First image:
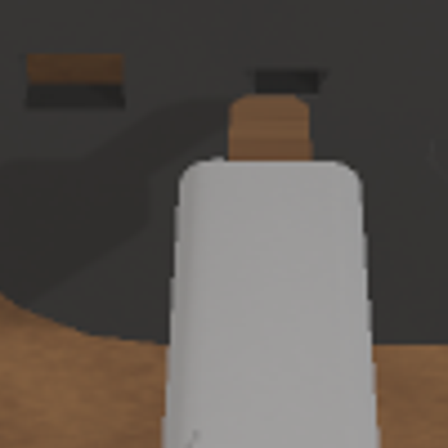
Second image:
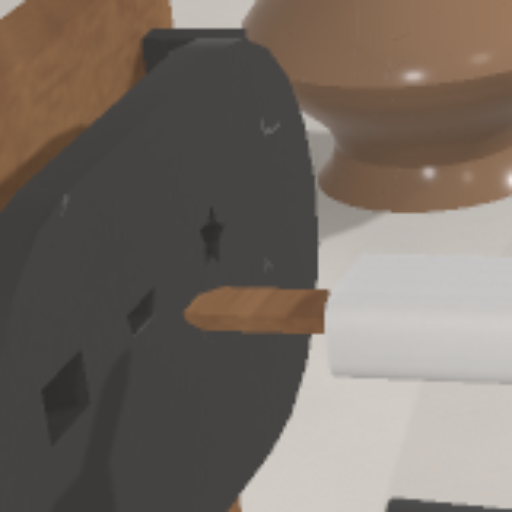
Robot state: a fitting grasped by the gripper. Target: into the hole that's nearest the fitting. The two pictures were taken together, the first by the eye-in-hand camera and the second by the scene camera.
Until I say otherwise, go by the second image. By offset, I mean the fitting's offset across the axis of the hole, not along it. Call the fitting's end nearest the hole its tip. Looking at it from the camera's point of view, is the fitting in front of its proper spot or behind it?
front
